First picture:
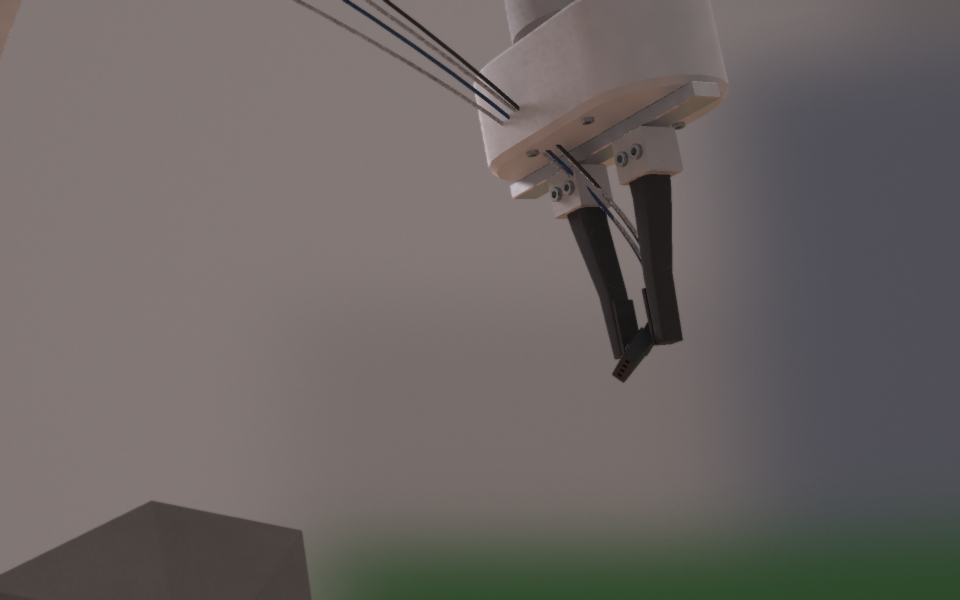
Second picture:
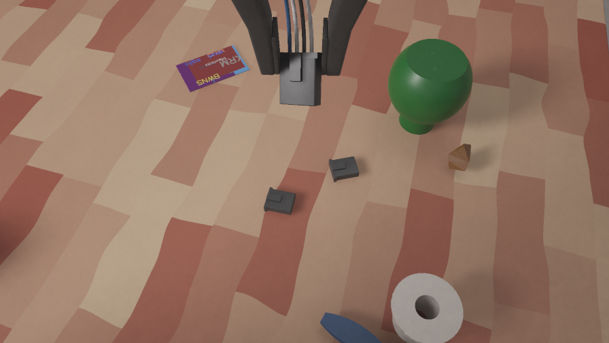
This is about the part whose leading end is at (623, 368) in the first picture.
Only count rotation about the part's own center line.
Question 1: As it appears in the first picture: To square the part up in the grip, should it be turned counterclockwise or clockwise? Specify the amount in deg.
Clockwise, 26.2°
